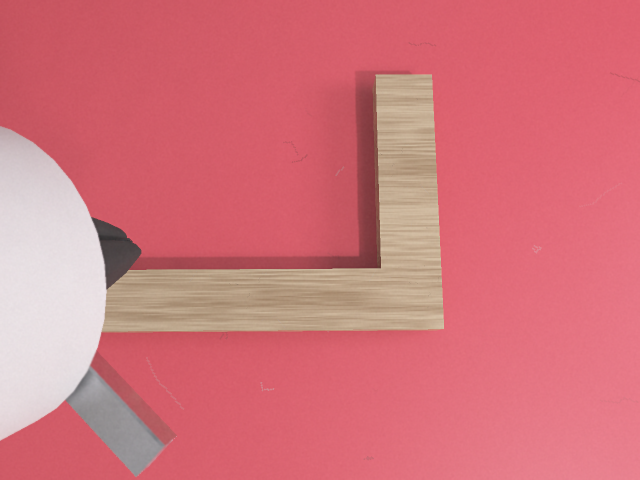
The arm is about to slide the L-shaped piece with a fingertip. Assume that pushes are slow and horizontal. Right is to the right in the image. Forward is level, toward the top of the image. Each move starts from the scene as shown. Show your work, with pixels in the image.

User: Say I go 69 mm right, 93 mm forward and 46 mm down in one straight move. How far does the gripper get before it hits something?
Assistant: Path of the gripper's tip: [122, 251] to [334, 53]
Height above the table: 70 mm to 24 mm
Nothing is in the way.
Answer: All the way

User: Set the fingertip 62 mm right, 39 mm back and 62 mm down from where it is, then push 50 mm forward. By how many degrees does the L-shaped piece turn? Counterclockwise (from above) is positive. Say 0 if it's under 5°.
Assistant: Center of mass: [318, 252]
Path: [317, 372] to [317, 252]
Looking along the push, its line passes 1 mm left of the center of mass.
That leaves almost no lever to turn it.
Answer: 0
